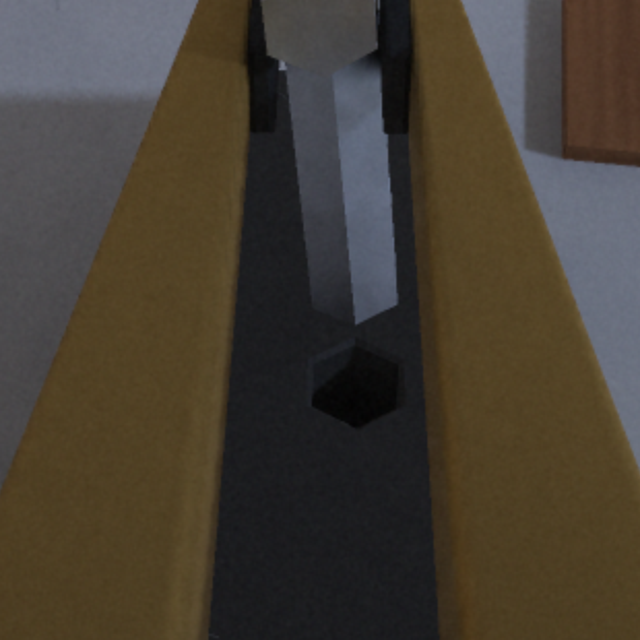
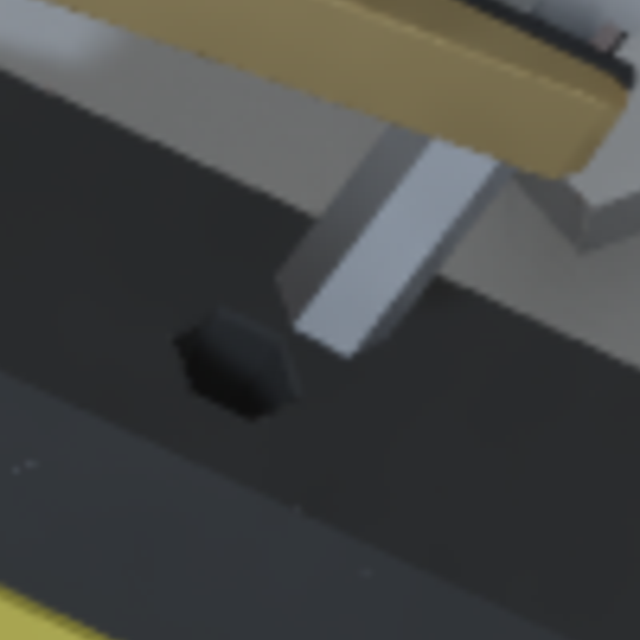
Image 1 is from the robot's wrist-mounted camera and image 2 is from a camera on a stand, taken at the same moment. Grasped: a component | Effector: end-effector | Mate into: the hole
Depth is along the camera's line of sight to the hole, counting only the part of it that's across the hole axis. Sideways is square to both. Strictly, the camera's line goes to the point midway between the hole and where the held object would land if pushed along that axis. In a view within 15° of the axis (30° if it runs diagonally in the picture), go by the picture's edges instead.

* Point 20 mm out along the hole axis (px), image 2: x=343, y=202
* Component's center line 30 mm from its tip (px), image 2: x=524, y=51
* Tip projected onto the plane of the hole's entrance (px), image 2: x=280, y=382
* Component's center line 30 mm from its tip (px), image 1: x=332, y=40
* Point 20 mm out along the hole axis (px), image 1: x=360, y=239
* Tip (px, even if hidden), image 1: x=355, y=292
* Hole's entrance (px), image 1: x=355, y=382

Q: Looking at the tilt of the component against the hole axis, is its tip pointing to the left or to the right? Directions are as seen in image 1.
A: Right

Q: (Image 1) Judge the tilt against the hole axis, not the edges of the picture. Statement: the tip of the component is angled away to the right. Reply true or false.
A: true

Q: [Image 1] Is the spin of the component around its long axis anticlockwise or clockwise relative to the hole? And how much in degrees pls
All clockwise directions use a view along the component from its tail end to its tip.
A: Clockwise, 1°

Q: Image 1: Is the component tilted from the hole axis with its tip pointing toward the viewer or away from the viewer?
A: Toward
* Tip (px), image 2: x=327, y=311
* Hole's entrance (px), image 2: x=237, y=363

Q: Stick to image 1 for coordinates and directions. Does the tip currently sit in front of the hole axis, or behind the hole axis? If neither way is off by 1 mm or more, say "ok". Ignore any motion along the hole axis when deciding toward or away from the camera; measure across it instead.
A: Behind
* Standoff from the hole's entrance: 8.9 mm
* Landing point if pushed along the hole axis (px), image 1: x=353, y=353

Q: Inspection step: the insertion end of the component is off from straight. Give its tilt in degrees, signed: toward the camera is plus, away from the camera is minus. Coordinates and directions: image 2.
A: 5°

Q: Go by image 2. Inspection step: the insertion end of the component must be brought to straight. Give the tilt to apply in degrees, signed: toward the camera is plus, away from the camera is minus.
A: -5°
